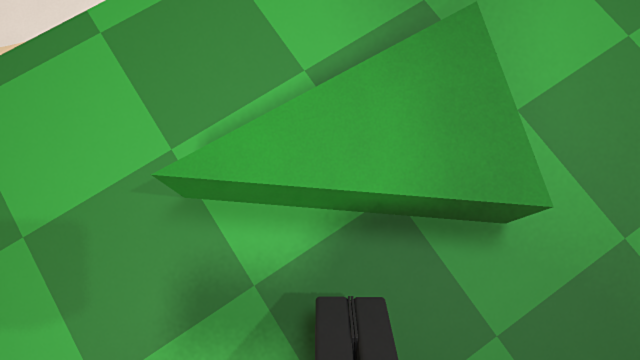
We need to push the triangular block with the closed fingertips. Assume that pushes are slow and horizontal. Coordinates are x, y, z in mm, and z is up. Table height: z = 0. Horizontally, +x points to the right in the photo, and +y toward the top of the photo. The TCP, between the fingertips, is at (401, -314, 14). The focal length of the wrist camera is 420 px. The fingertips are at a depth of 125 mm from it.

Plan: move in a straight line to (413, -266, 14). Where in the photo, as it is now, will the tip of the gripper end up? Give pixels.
(384, 162)

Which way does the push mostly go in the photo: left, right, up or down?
up

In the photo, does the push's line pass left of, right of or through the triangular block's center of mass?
Through it

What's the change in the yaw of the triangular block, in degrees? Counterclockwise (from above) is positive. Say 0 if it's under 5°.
0
